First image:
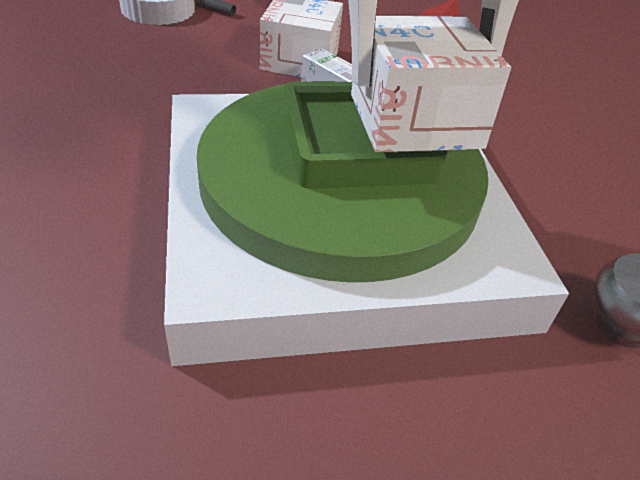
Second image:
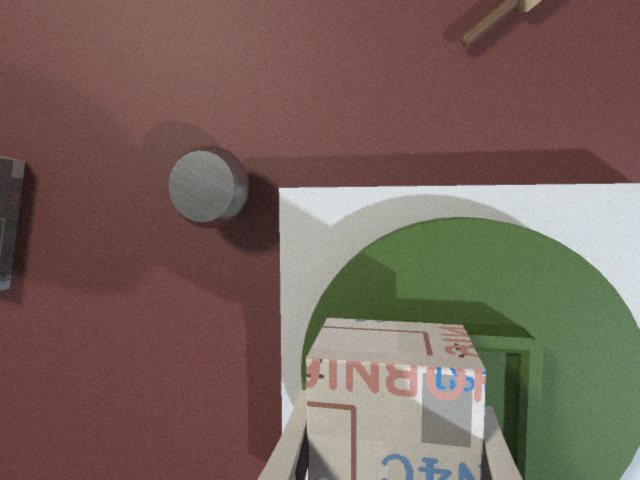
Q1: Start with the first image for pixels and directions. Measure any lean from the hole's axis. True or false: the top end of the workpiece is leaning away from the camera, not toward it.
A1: True
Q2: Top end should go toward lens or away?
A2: toward
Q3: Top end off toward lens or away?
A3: away
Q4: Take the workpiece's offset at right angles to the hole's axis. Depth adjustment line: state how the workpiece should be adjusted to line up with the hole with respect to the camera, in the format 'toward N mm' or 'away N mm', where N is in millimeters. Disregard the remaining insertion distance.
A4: away 6.2 mm
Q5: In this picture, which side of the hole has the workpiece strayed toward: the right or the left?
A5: It has strayed toward the right.
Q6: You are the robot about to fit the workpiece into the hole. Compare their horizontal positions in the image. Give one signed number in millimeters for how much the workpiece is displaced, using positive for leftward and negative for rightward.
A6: -21.4 mm
